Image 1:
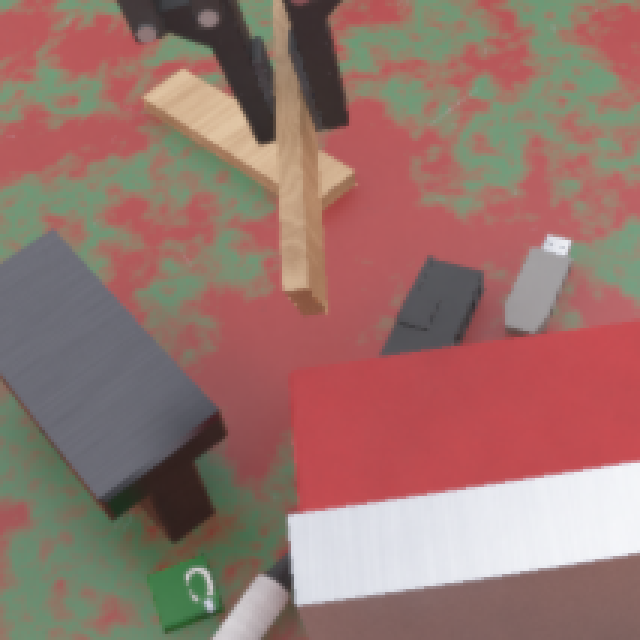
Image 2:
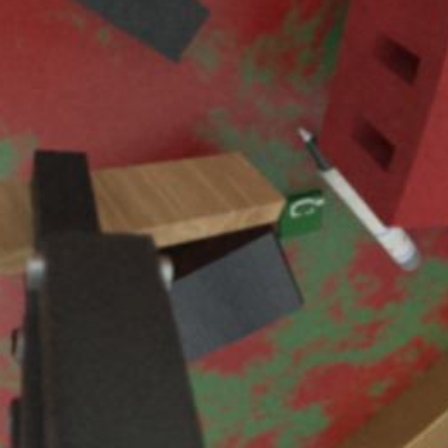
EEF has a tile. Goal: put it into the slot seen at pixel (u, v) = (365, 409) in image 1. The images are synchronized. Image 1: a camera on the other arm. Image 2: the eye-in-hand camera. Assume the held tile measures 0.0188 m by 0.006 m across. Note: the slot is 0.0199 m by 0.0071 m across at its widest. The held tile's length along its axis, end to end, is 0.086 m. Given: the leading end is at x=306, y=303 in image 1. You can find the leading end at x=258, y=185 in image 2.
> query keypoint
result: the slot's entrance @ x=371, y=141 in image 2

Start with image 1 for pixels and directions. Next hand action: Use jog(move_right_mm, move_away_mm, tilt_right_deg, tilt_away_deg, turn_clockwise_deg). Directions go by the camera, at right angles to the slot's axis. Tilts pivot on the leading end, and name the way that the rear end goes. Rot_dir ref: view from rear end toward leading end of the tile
jog(10.9, 1.9, -2, 20, -7)
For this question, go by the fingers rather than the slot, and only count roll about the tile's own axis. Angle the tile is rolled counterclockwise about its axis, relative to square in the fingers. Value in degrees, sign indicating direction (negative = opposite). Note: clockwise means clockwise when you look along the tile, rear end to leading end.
0
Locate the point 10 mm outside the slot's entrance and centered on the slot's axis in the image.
x=361, y=373
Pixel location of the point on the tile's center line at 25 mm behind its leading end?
x=301, y=206
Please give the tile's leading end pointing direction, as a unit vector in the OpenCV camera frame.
[0.11, 0.96, -0.25]
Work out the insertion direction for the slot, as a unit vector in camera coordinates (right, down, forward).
[0.18, 0.81, -0.56]
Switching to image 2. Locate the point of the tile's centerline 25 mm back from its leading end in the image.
x=173, y=200
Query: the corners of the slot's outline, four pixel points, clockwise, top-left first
x=357, y=111, x=395, y=147, x=387, y=173, x=350, y=135
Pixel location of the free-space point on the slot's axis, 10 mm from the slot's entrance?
x=339, y=140
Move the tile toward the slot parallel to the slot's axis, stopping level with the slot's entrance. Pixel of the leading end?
x=364, y=184
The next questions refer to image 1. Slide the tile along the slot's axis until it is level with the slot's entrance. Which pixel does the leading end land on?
x=315, y=409
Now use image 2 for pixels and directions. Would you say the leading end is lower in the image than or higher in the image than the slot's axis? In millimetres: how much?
11 mm lower
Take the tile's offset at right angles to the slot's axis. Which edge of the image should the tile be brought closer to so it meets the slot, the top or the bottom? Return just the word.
top
